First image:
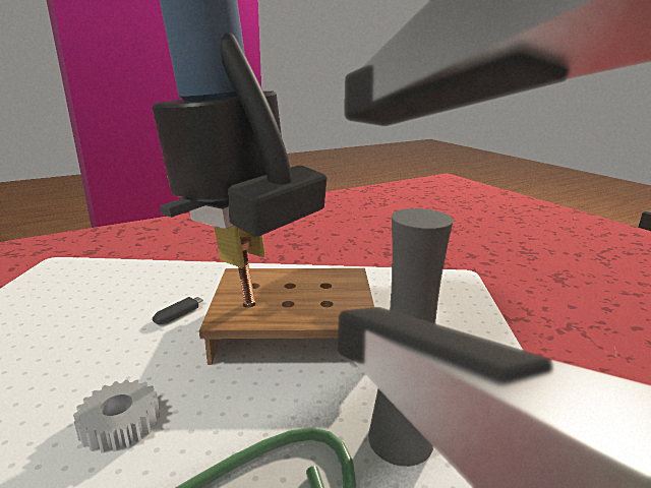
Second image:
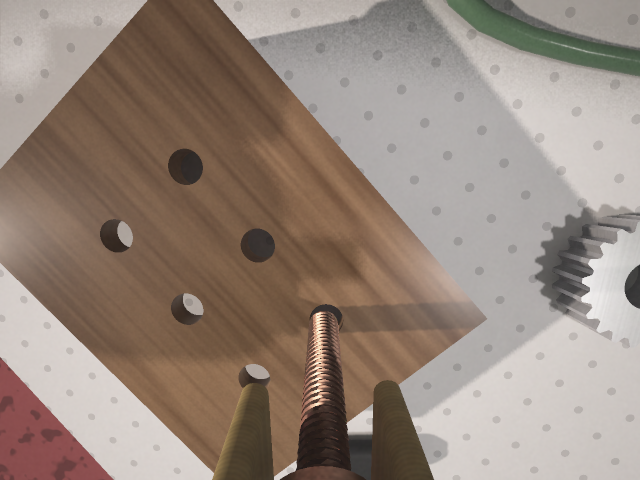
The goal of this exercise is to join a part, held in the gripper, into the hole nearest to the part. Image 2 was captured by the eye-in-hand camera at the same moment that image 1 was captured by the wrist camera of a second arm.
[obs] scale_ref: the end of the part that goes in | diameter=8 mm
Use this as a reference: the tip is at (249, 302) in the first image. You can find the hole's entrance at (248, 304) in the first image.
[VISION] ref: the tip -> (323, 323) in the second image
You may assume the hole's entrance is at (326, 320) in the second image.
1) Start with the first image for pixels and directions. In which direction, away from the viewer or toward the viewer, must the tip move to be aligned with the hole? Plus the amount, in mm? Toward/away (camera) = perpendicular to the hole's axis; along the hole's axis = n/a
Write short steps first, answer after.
The first image: tip at (249, 302), hole at (248, 304)
The second image: tip at (323, 323), hole at (326, 320)
Let g be the gap along the axis, d the offset away from the first image's camera, and s the offset to the right in the first image
s ≈ 0.4 mm
In the first image it looks 1.5 mm out along the axis: 0.87 g + 0.5 d = 1.5
In the second image it looks -0.7 mm across the axis (right is positive): -0.58 d - 0.82 s = -0.7
Solving: g = 1.4 mm, d = 0.6 mm
Answer: toward, 0.6 mm

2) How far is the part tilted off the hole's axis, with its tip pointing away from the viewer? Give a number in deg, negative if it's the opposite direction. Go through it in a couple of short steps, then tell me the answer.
If it were straight, the part would be seen about 60° from end-on
It's seen about 63° from end-on
Its back end leans 63 - 60 = 3° away from the viewer, so its tip points toward the viewer
Answer: -3

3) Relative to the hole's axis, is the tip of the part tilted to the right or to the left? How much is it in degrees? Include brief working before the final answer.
Tip at (249, 302)
20 mm back along its center line: (245, 276)
If it were straight, that would be at (247, 277)
The difference has a component of 2.5 px to the left
At about 1.45 px/mm, that's 2.5 / 1.45 = 1.7 mm
Its back end leans asin(1.7 / 20) = 5° that way, so its tip points to the right
Answer: right, 5°
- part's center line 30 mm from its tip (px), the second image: (323, 423)
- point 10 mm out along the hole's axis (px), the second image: (325, 339)
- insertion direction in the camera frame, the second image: [0.05, -0.14, 0.99]
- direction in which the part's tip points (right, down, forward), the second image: [0.01, -0.23, 0.97]
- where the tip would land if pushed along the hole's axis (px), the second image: (323, 320)
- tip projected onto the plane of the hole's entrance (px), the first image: (249, 303)

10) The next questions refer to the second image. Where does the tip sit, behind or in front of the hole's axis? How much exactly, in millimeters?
behind, 0.2 mm
